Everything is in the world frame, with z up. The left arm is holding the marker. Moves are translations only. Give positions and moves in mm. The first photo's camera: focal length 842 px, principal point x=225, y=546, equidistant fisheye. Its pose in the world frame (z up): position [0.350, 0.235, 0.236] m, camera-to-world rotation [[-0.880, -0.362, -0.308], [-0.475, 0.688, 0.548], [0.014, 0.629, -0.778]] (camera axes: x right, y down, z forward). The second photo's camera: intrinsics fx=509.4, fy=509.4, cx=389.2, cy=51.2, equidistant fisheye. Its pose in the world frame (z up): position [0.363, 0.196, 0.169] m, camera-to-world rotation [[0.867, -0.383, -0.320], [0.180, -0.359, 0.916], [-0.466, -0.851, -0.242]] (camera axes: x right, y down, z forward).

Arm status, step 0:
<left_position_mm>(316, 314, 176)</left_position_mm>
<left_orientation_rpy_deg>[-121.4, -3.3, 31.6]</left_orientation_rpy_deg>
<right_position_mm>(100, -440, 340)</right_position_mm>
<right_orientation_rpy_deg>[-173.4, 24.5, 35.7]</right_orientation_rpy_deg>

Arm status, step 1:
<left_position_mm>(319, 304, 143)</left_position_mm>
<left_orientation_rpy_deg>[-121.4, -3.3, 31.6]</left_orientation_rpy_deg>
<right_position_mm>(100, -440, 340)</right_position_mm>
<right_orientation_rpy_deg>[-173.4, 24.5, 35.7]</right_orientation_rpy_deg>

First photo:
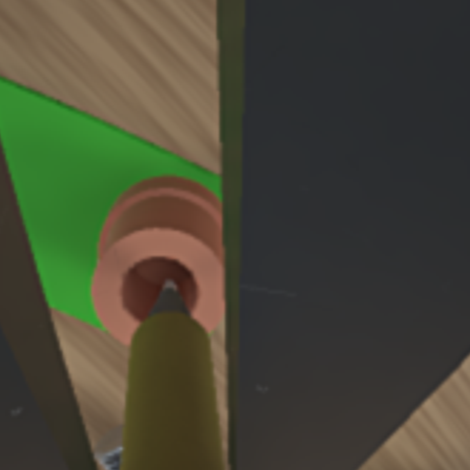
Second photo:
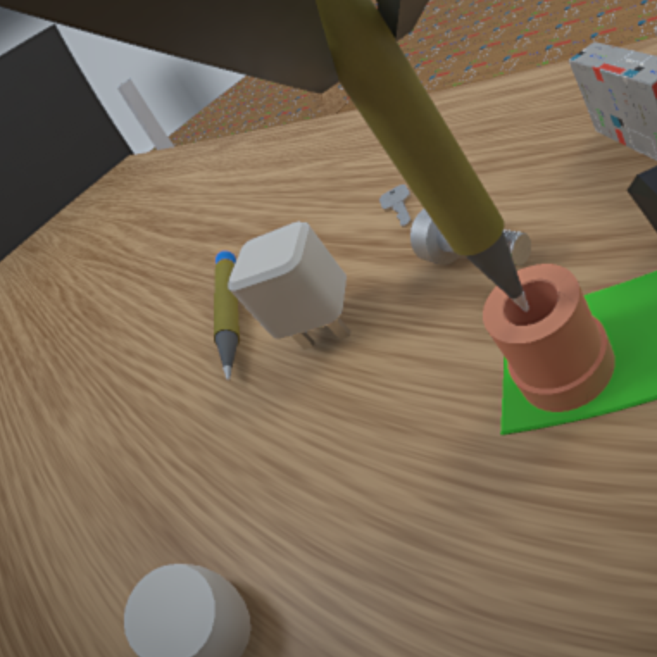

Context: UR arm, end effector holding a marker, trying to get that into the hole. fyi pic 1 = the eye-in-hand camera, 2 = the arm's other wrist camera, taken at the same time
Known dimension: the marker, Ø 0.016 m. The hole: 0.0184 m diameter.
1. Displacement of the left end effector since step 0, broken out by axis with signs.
(3, -10, -33)
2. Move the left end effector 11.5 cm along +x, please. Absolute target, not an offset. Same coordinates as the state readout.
(434, 304, 143)
